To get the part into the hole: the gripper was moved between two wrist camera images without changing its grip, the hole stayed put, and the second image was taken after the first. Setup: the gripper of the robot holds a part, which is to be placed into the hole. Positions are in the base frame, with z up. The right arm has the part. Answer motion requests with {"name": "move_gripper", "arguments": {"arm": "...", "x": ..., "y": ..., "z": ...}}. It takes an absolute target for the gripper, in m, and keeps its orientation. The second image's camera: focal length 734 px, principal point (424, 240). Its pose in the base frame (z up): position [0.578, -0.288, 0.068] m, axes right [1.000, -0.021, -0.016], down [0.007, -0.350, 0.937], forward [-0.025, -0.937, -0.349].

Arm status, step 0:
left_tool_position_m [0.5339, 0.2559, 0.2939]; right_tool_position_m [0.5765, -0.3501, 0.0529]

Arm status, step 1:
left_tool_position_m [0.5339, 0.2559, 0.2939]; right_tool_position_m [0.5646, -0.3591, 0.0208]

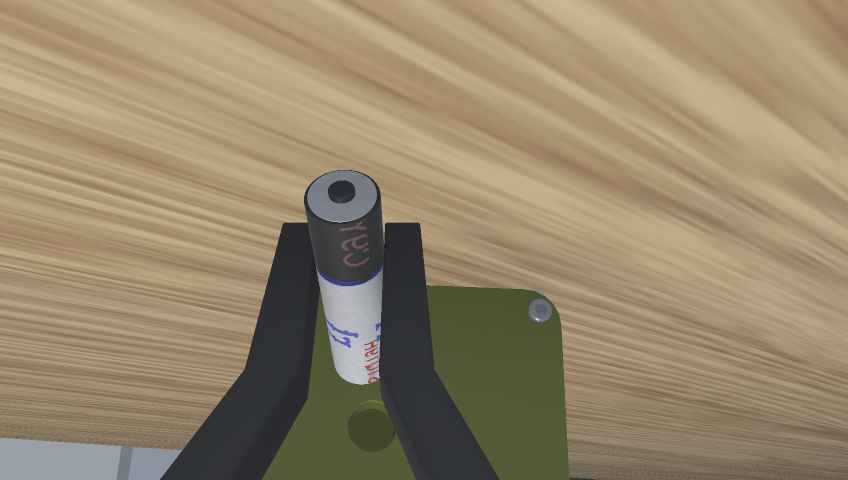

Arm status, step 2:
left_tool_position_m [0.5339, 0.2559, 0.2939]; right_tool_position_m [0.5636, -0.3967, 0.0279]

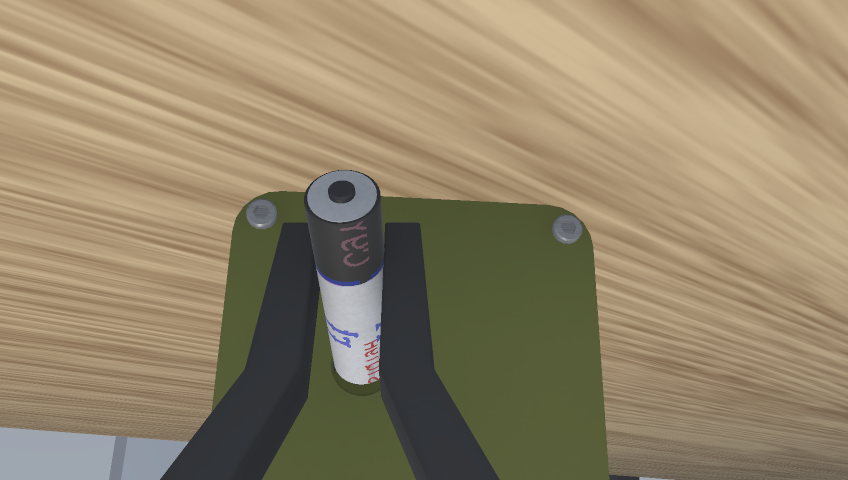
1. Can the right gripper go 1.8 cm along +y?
{"name": "move_gripper", "arguments": {"arm": "right", "x": 0.5636, "y": -0.3787, "z": 0.0279}}

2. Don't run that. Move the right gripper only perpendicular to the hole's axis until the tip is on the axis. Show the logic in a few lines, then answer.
Now at [0.5636, -0.3967, 0.0279]
Move by [0.0000, 0.0000, 0.0001]
x: 0.5636 + 0.0000 = 0.5636
y: -0.3967 + 0.0000 = -0.3967
z: 0.0279 + 0.0001 = 0.0280
So: {"name": "move_gripper", "arguments": {"arm": "right", "x": 0.5636, "y": -0.3967, "z": 0.0280}}
